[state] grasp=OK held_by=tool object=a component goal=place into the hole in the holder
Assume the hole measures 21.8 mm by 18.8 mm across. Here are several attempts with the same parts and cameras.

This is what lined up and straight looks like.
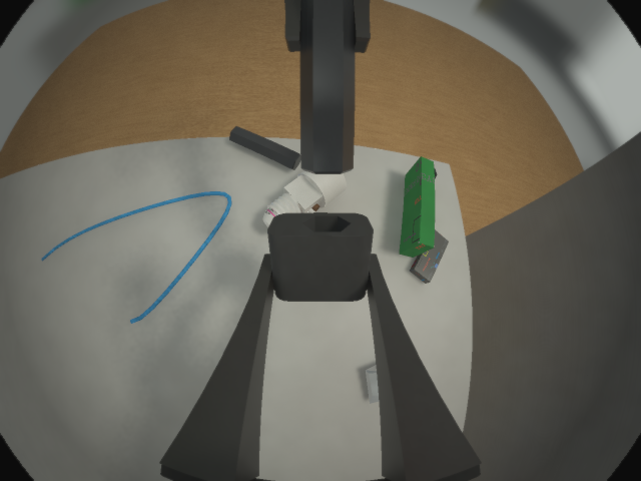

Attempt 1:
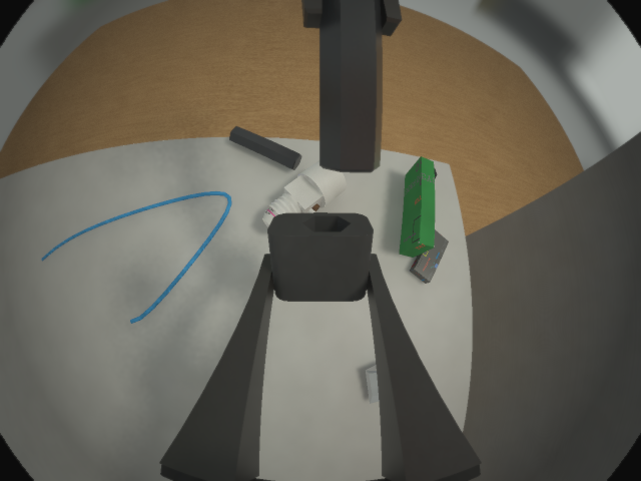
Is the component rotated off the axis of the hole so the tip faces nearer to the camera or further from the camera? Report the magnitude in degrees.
0 degrees
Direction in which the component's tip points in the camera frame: [0.00, 0.90, 0.45]
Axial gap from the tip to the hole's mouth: 2.7 cm

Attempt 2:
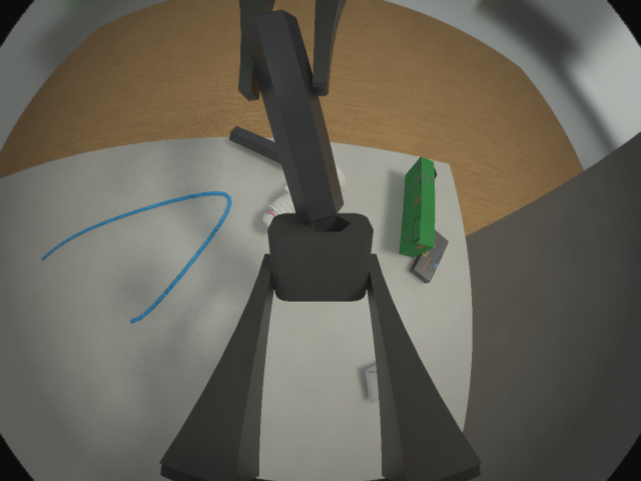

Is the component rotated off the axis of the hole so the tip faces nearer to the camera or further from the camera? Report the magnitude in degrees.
2 degrees further
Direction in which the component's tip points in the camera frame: [0.23, 0.86, 0.46]
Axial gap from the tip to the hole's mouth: 0.4 cm

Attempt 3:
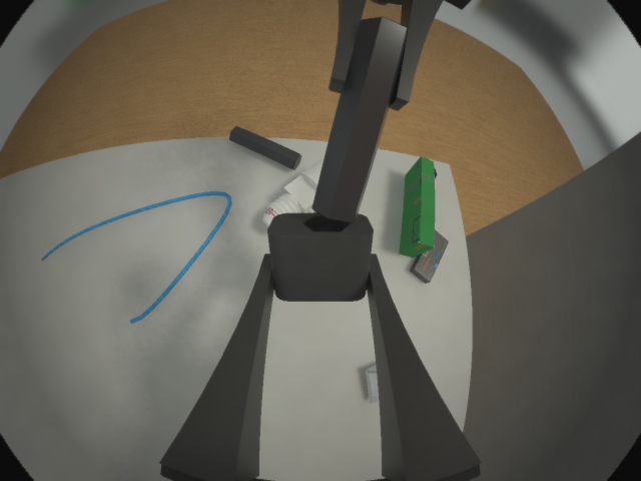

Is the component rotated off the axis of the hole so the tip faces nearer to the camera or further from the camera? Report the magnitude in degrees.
1 degree nearer
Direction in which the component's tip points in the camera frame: [-0.23, 0.87, 0.43]
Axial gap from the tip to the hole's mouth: 0.4 cm

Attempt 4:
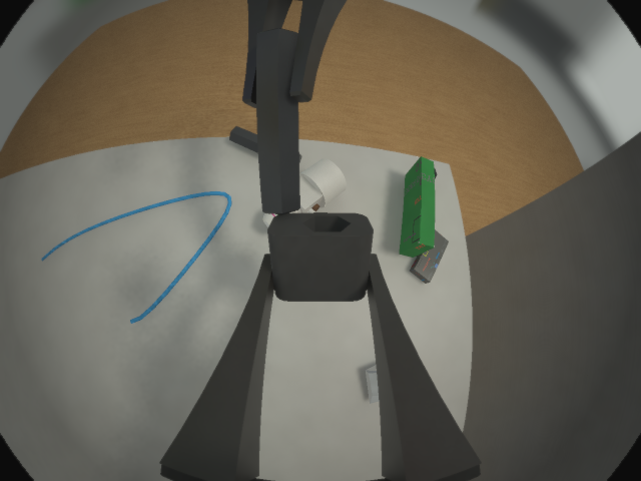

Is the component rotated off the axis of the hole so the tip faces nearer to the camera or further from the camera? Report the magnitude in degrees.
0 degrees
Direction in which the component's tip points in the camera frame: [0.00, 0.90, 0.44]
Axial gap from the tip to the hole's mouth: 0.2 cm

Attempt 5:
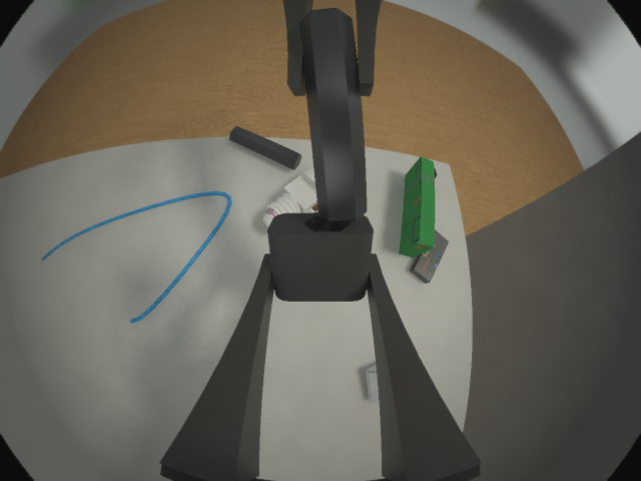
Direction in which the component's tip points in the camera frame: [0.09, 0.89, 0.44]
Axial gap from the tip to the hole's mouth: 0.4 cm

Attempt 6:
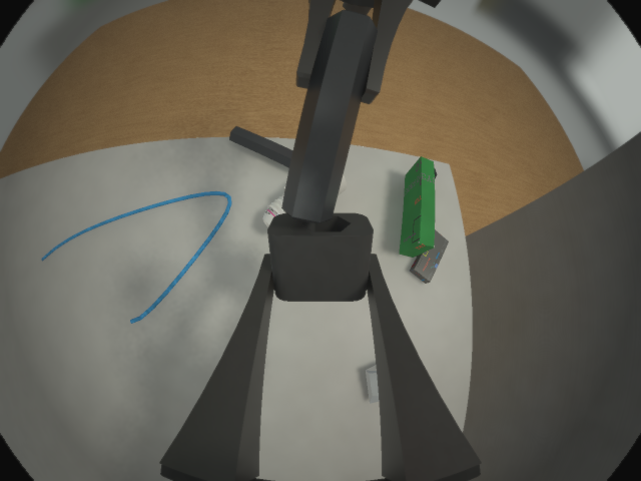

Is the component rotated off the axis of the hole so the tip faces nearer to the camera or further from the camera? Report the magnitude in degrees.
5 degrees nearer
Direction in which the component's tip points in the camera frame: [-0.22, 0.91, 0.36]
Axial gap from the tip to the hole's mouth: 0.5 cm

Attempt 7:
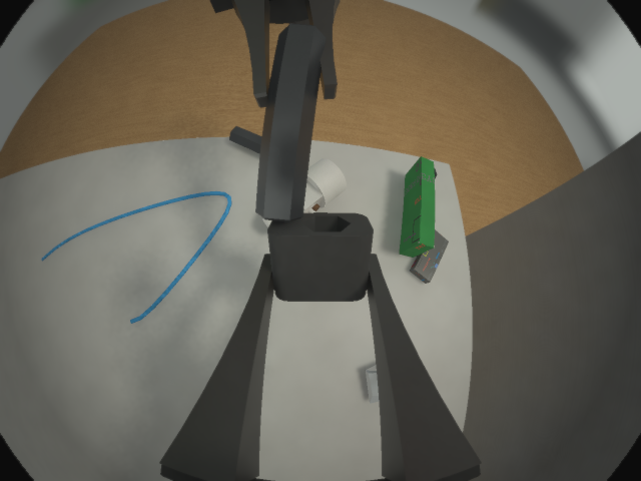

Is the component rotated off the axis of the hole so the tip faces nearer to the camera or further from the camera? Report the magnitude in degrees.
8 degrees nearer
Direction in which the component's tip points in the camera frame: [-0.12, 0.95, 0.30]
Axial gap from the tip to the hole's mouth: 0.3 cm
